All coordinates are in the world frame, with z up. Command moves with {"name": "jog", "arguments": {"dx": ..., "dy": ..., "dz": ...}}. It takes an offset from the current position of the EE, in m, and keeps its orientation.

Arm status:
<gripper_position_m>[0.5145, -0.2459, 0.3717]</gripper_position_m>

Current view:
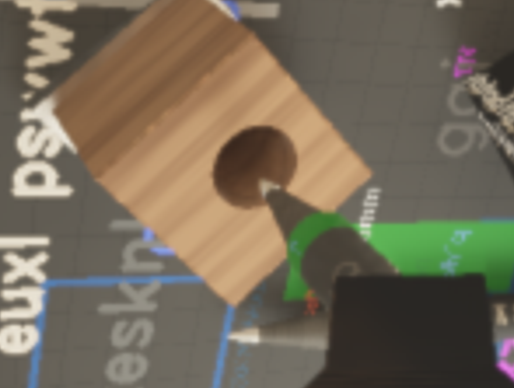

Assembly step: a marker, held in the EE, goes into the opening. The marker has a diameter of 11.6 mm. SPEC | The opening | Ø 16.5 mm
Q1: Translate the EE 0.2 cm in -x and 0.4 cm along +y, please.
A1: {"name": "jog", "arguments": {"dx": -0.0020, "dy": 0.0040, "dz": 0.0000}}
